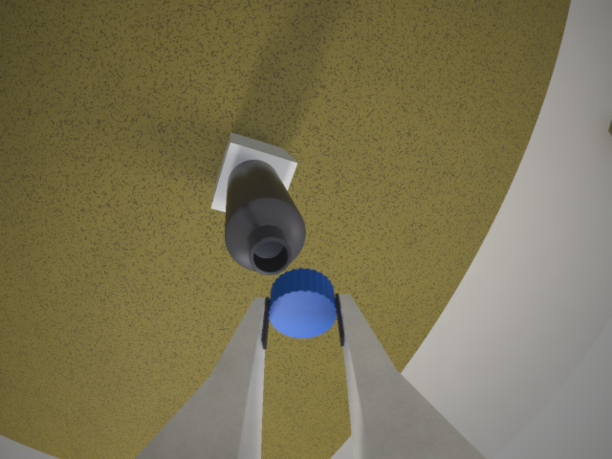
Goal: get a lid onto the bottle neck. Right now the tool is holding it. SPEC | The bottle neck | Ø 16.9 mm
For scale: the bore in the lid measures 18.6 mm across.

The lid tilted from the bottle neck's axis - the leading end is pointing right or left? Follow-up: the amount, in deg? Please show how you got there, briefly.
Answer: Leading end at [302, 293]
10 mm back along its center line: [302, 312]
If it were straight, that would be at [308, 309]
The difference has a component of 6.1 px left
At about 2.9 px/mm, that's 6.1 / 2.9 = 2.1 mm
Its tail end leans asin(2.1 / 10) = 12° that way, so its leading end points right
Answer: right, 12°
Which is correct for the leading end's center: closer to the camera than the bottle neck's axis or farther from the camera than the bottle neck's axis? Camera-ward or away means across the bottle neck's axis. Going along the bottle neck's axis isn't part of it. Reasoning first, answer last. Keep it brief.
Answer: Leading end at [302, 293], bottle neck at [270, 257]
Gap along the axis ≈ 14.2 mm
Pushed straight on, it lands at [295, 273]
Its miss has a component of 23.0 px farther from the camera
Scale that way ≈ 2.17 px/mm
Offset = 23.0 / 2.17 = 10.6 mm
Answer: farther
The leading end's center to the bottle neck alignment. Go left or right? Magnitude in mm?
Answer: left, 7.3 mm
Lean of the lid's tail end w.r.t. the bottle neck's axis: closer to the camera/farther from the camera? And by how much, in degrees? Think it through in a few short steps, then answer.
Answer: If it were straight, the lid would be seen about 36° from end-on
It's seen about 41° from end-on
Its tail end leans 41 - 36 = 5° farther from the camera, so its leading end points closer to the camera
Answer: farther, 5°
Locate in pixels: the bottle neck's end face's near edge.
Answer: [264, 238]
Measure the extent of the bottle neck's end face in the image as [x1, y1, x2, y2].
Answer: [249, 237, 292, 275]
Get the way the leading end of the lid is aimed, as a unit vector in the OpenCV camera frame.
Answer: [-0.01, -0.50, 0.86]
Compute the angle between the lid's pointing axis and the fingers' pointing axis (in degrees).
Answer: 0°
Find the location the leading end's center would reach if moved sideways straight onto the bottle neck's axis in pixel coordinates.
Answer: [275, 275]
